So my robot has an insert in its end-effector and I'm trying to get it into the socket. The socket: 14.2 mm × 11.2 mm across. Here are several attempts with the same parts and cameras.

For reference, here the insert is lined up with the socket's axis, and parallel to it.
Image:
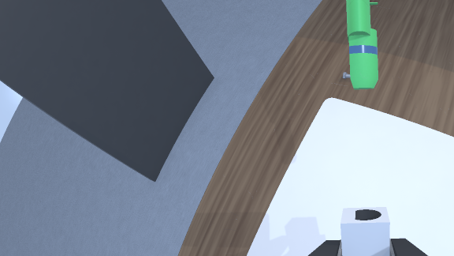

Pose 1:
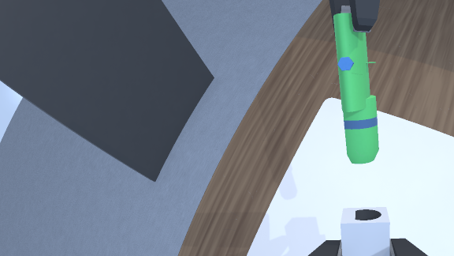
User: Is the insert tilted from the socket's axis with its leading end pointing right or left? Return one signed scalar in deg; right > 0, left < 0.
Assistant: 2

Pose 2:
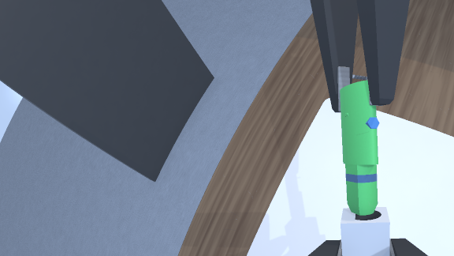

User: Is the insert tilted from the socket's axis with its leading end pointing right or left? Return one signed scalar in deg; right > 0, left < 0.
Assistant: 1

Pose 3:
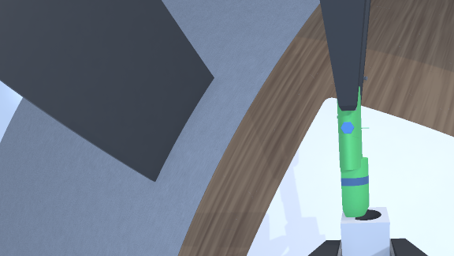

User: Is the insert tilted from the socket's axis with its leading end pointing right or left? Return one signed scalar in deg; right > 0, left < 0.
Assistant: 0

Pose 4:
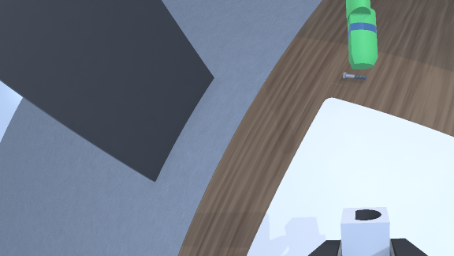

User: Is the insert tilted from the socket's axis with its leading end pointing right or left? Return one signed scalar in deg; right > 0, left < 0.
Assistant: 0

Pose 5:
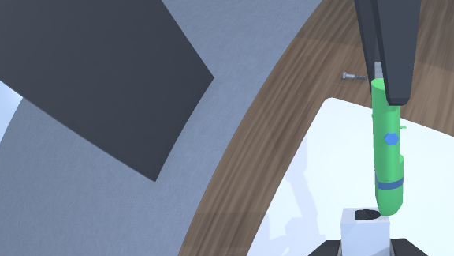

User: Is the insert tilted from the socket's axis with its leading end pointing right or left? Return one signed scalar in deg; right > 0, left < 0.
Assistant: 0

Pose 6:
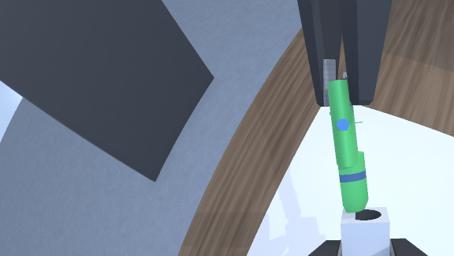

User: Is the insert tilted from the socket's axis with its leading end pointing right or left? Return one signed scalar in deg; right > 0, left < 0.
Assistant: 4

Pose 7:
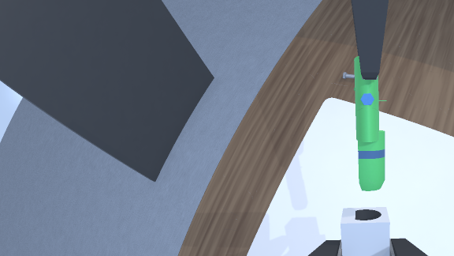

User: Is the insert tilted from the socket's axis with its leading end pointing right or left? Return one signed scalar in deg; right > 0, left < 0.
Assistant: 0
